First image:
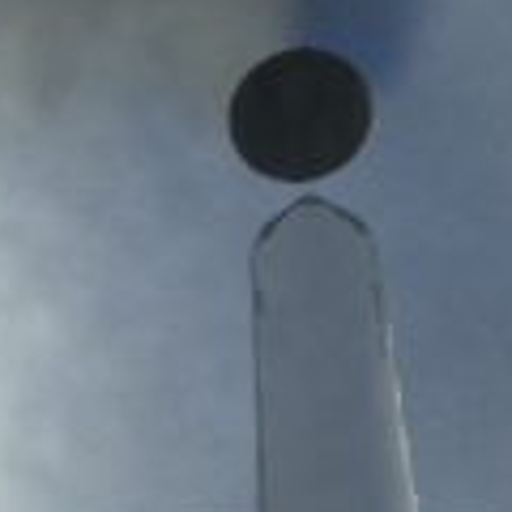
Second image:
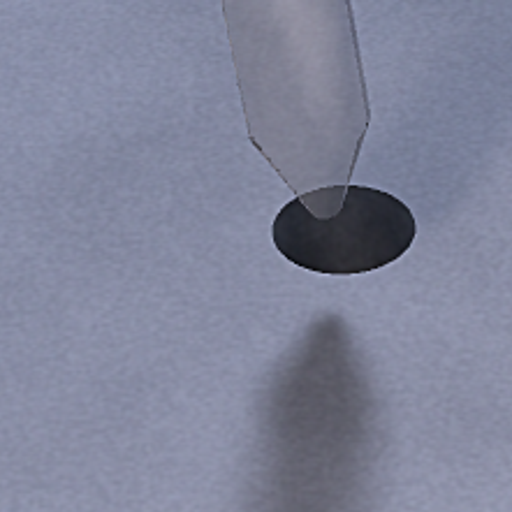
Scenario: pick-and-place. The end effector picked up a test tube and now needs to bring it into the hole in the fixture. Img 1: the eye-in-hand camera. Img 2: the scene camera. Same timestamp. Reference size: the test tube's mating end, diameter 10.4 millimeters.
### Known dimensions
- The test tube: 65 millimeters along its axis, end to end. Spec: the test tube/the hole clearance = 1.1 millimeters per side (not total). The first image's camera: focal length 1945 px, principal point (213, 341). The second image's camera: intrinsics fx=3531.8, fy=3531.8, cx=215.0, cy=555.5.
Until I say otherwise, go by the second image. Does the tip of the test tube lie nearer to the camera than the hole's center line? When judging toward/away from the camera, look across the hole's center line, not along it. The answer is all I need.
yes
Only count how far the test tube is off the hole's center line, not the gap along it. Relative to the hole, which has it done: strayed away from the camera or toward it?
toward
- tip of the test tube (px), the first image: (309, 206)
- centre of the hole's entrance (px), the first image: (300, 116)
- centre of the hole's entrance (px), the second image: (343, 229)
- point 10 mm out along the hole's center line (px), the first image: (319, 166)
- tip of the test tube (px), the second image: (326, 209)
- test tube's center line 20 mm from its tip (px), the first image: (320, 330)
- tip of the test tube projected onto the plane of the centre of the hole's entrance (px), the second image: (328, 267)
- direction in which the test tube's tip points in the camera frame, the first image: [0.00, -0.52, 0.85]
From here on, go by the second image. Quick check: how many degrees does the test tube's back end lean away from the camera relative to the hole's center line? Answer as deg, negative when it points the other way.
0
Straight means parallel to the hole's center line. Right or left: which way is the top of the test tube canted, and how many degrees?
Left, 7 degrees
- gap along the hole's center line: 6.3 mm
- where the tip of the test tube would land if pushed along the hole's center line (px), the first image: (297, 174)
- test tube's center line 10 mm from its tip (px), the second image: (307, 115)
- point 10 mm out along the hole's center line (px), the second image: (340, 137)
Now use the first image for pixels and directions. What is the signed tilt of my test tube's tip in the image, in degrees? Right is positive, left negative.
7°
